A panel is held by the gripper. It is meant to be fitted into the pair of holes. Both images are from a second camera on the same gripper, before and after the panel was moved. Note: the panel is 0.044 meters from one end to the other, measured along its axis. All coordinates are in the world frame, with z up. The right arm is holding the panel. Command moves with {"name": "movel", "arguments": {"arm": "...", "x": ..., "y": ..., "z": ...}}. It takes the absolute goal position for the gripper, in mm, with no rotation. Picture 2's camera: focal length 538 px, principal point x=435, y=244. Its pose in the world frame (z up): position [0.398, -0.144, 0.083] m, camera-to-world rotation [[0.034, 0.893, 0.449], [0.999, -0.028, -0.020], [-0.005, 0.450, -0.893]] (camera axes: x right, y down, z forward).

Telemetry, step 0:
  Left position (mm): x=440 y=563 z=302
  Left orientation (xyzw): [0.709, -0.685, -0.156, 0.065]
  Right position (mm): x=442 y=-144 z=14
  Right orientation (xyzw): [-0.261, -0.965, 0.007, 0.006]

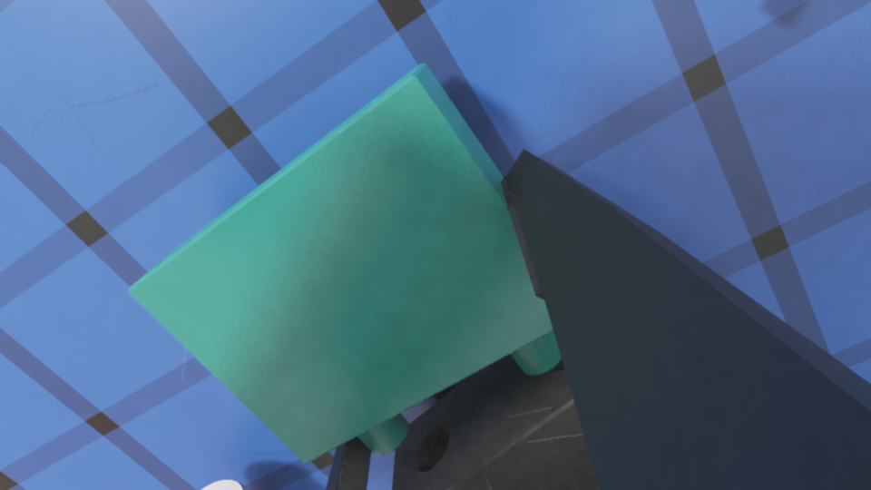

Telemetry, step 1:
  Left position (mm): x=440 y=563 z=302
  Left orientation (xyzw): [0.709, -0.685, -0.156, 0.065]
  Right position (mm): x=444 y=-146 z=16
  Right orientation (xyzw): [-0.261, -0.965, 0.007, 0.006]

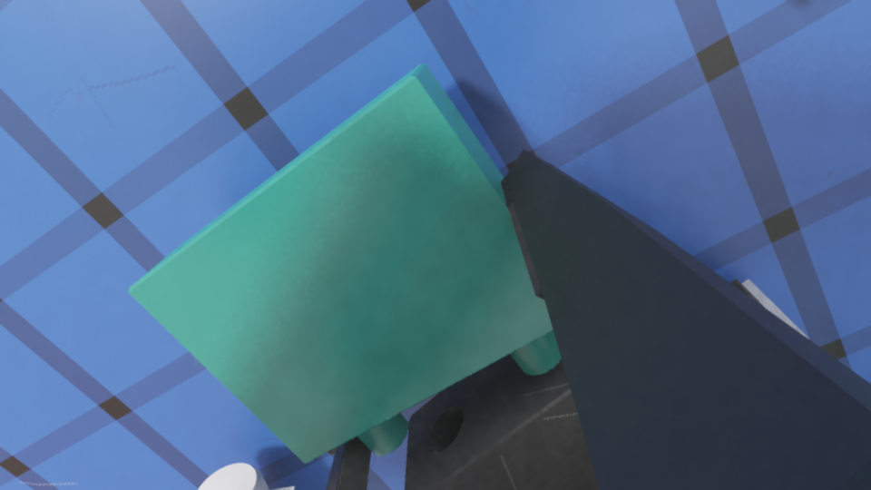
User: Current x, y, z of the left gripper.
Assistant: x=440 y=563 z=302

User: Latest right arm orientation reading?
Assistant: [-0.261, -0.965, 0.007, 0.006]

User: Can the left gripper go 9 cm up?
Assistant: {"name": "movel", "arguments": {"arm": "left", "x": 440, "y": 563, "z": 392}}
